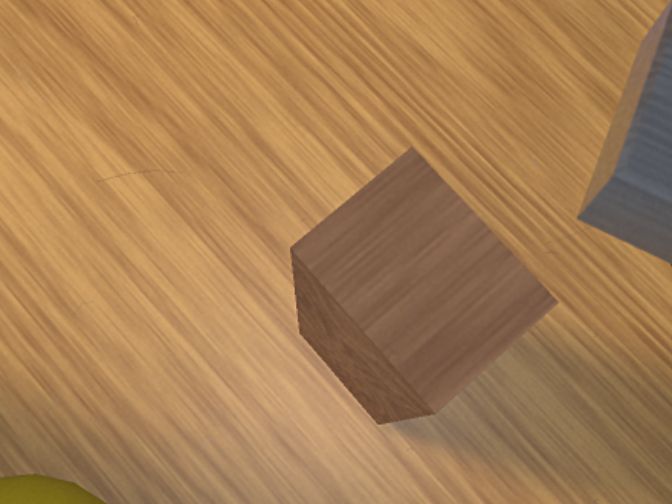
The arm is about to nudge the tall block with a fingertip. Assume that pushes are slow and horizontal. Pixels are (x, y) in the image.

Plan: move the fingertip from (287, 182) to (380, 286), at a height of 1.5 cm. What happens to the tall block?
It slides, and turns clockwise by about 25° (seen from above).
